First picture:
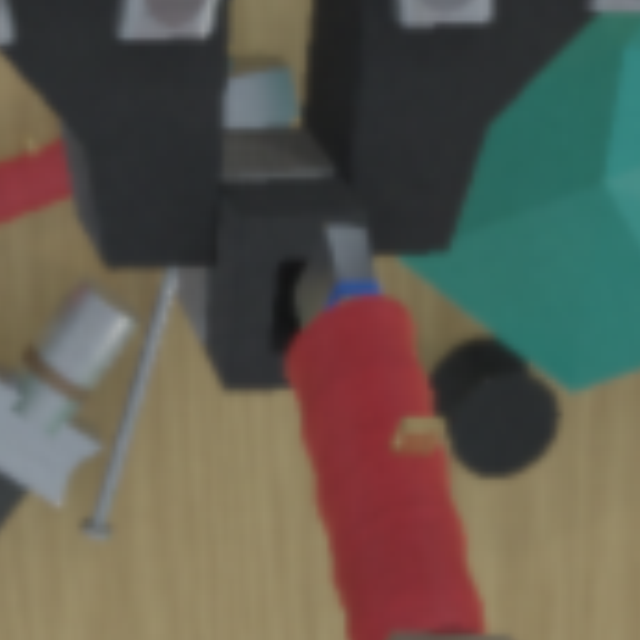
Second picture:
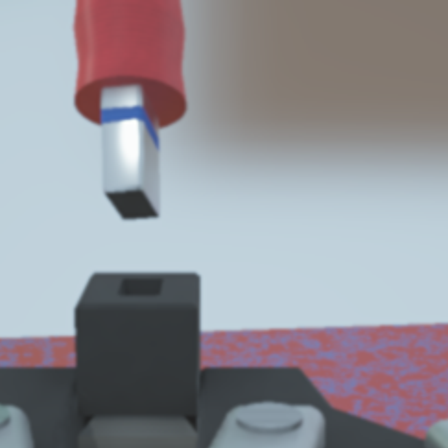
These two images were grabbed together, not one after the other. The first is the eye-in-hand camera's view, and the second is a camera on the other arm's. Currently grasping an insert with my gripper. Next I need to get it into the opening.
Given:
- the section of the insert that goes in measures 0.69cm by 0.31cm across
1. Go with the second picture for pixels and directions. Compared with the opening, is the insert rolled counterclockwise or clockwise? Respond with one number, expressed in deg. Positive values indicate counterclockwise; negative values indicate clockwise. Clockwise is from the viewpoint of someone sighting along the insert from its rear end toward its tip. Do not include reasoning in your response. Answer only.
-8
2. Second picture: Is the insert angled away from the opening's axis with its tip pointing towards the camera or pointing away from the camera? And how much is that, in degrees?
towards, 28°
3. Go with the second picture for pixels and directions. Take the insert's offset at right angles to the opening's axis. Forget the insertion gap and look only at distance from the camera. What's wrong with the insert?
Too close to the camera.
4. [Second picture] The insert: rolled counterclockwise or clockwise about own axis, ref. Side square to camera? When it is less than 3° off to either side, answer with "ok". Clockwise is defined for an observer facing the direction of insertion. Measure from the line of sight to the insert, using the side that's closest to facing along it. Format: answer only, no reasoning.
clockwise
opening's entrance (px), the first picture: (295, 306)
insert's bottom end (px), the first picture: (328, 260)
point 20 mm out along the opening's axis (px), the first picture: (359, 410)
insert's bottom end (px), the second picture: (132, 205)
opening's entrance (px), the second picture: (140, 286)
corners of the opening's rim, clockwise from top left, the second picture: (122, 278), (163, 278), (159, 295), (116, 295)
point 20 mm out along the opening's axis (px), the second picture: (135, 30)
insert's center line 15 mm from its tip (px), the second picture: (129, 20)
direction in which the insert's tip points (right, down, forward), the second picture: [0.03, 0.99, -0.16]
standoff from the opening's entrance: 7 mm
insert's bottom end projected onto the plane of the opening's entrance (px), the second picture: (134, 302)
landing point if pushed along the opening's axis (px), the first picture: (305, 226)
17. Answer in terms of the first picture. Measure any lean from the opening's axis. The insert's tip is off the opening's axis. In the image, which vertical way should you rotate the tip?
Down
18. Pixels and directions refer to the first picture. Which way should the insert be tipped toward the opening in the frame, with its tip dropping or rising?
dropping
